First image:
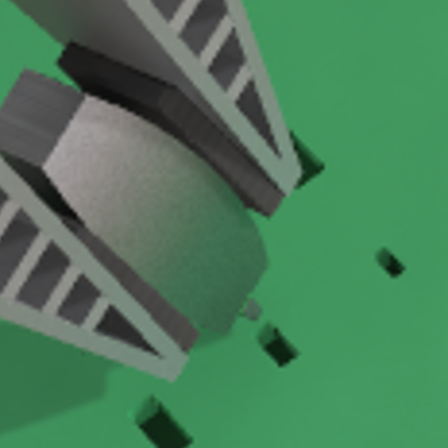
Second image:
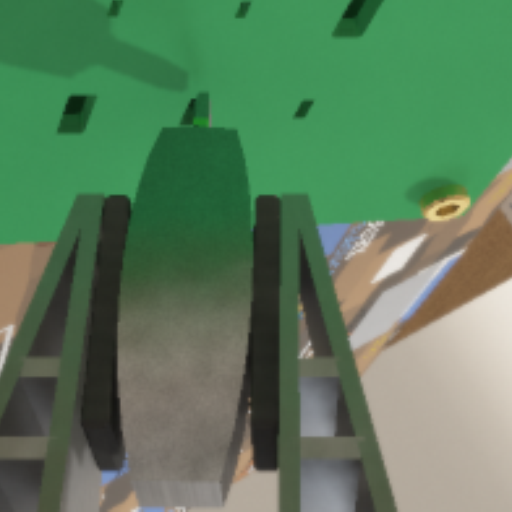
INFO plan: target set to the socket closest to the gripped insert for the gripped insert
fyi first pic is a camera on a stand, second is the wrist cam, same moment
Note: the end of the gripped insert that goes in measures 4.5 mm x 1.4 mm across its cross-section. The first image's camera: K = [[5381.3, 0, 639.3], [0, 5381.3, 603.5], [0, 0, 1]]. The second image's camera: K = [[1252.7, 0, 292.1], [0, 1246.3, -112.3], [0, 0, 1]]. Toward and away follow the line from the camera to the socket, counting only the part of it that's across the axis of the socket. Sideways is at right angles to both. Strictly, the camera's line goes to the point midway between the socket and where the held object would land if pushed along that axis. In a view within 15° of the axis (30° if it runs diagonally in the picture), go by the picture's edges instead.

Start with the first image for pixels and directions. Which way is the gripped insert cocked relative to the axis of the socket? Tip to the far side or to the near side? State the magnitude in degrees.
far side, 6°
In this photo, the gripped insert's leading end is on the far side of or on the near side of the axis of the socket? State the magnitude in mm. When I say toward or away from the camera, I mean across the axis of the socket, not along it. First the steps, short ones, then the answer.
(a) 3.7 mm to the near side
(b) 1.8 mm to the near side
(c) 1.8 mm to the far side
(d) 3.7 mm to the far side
The first image: tip at (245, 311), socket at (275, 344)
The second image: tip at (204, 100), socket at (194, 112)
Let g be the gap along the axis, d the offset away from the first image's camera, and s the offset to the right in the first image
s ≈ -1.0 mm
In the first image it looks 3.6 mm out along the axis: 0.67 g + 0.74 d = 3.6
In the second image it looks -0.8 mm out along the axis: 0.86 g - 0.43 d + 0.27 s = -0.8
Solving: g = 1.3 mm, d = 3.7 mm
=> d
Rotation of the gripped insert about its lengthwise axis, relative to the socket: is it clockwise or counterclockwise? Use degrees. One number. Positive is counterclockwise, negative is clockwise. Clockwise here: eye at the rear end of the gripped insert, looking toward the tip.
+19
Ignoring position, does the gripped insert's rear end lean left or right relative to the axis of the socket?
left
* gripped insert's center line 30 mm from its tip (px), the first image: (72, 153)
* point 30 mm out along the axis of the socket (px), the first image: (159, 121)
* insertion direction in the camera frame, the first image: [0.25, 0.56, 0.79]
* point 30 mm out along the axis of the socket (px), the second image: (254, 409)
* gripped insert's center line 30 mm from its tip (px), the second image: (183, 413)
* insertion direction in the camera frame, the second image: [-0.22, -0.74, 0.63]
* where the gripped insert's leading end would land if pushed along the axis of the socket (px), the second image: (202, 90)
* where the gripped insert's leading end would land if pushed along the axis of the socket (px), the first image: (249, 320)
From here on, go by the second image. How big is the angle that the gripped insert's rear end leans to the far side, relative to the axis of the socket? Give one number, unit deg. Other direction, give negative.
-2
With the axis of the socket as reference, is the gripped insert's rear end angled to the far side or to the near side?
near side
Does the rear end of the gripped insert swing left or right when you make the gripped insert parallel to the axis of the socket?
right
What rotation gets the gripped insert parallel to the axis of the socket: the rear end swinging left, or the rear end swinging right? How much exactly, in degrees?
right, 13°
